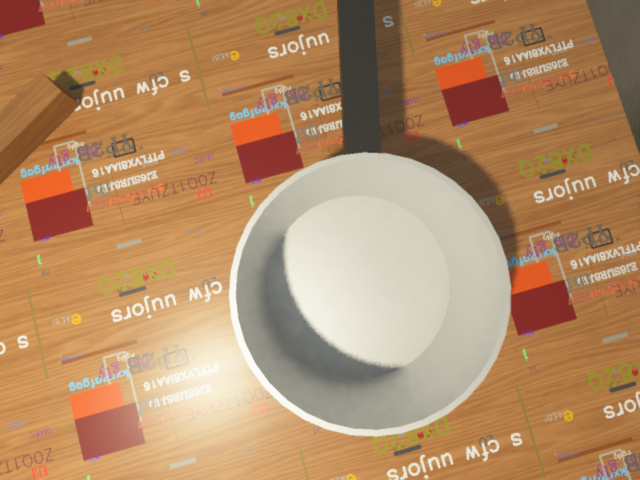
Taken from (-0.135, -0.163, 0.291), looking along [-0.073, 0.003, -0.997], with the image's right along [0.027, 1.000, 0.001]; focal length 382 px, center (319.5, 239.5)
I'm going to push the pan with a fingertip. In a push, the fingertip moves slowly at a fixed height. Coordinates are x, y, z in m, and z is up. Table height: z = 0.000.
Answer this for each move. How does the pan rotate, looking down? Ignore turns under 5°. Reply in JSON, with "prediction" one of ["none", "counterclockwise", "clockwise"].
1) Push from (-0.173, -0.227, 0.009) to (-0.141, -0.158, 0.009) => {"prediction": "none"}
